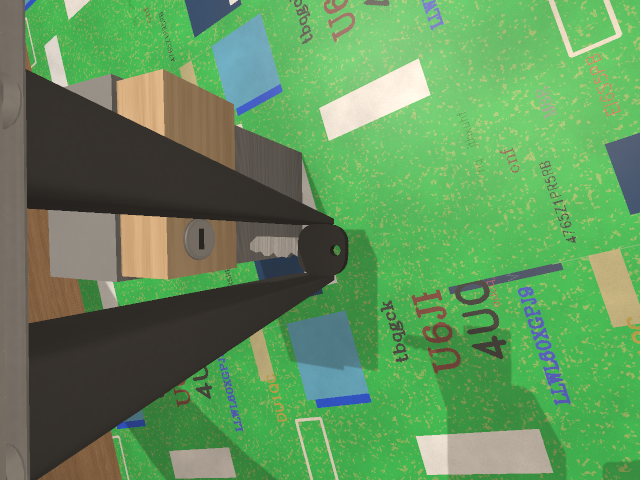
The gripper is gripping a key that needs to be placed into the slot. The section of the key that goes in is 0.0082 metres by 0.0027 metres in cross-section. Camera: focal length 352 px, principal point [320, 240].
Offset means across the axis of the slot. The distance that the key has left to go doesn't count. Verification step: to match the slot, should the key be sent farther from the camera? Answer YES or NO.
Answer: NO

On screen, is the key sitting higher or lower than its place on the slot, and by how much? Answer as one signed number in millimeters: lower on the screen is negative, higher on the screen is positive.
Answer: -3 mm
